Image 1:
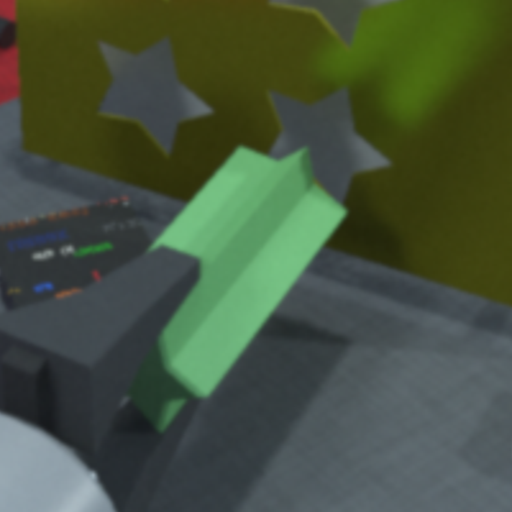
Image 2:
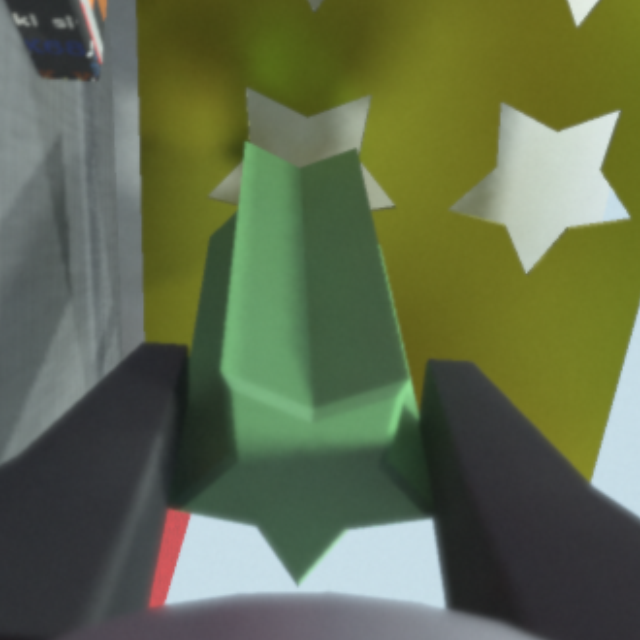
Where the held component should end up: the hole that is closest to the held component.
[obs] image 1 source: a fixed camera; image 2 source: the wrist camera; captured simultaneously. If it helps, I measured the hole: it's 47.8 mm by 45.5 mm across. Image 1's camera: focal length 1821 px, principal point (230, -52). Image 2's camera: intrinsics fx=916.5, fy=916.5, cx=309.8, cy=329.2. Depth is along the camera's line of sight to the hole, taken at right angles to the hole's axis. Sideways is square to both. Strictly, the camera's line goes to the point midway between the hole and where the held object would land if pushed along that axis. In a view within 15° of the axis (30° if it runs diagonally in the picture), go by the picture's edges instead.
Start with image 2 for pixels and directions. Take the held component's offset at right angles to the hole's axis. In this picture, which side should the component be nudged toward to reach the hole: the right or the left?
It should be nudged toward the right.
